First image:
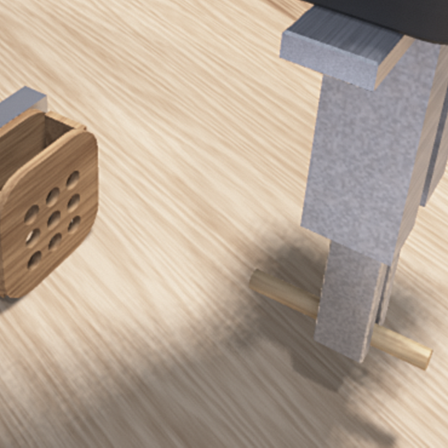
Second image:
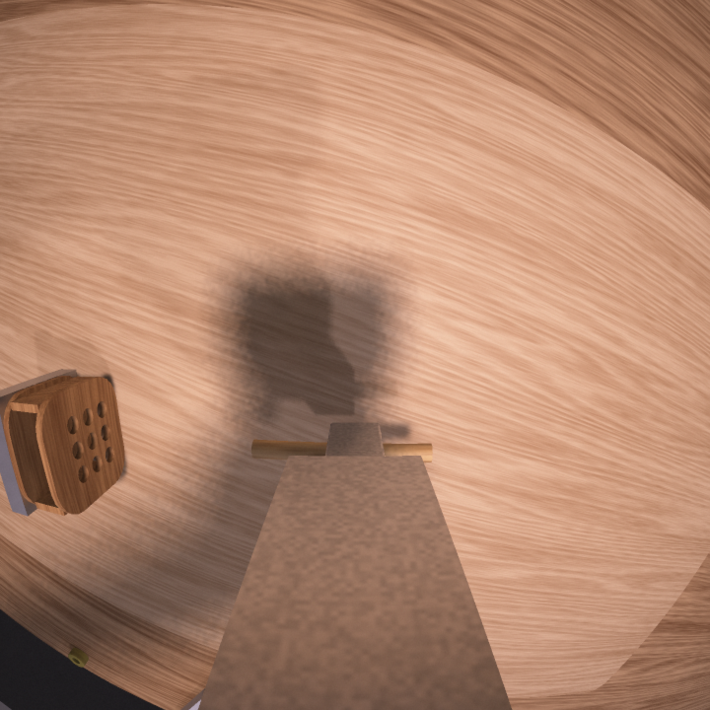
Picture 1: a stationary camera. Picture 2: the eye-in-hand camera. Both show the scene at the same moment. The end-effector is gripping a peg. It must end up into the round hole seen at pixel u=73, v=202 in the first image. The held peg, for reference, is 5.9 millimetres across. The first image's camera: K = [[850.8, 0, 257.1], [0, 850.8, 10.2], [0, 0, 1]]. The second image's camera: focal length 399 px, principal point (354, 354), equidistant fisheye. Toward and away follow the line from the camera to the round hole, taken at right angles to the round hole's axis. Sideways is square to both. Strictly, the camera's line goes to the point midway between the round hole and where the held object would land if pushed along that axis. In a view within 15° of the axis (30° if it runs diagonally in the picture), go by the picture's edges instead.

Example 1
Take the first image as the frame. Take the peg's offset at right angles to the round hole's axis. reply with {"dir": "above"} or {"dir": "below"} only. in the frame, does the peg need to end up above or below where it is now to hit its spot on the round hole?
{"dir": "below"}
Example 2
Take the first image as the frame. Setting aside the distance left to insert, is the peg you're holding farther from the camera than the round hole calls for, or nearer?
Nearer
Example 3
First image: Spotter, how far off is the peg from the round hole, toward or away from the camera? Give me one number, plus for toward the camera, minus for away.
+9.3 mm
